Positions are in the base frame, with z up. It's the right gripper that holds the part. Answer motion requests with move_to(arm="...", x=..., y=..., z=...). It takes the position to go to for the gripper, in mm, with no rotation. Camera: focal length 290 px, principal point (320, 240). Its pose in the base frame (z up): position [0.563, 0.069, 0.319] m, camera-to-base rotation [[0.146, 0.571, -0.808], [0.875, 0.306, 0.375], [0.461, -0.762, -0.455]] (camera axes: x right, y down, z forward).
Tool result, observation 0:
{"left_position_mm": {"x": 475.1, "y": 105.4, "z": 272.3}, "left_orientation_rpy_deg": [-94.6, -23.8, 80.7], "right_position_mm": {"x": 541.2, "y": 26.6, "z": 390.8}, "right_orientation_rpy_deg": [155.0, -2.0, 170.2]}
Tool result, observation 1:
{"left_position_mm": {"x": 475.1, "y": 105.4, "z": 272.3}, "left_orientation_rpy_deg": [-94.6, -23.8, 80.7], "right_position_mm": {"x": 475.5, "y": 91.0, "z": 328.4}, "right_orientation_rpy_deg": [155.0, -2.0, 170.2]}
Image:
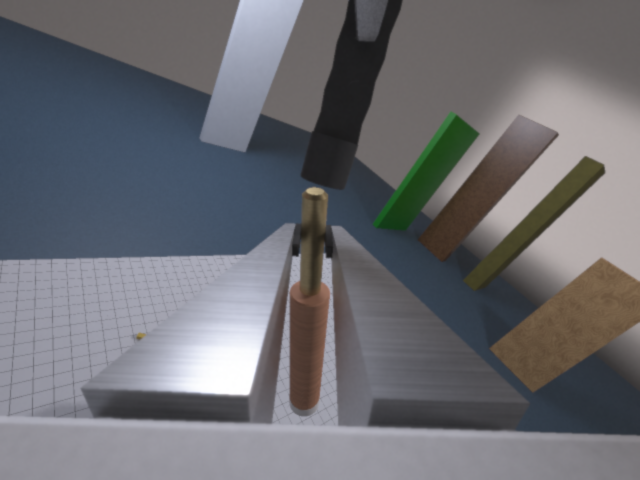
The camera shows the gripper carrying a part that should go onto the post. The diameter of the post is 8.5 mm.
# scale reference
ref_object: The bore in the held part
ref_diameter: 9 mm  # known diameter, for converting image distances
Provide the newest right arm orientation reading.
[155.0, -2.0, 170.2]

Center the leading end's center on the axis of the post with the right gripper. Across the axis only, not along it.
move_to(arm="right", x=468.9, y=90.3, z=327.8)

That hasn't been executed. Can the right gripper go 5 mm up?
move_to(arm="right", x=475.5, y=91.0, z=333.4)
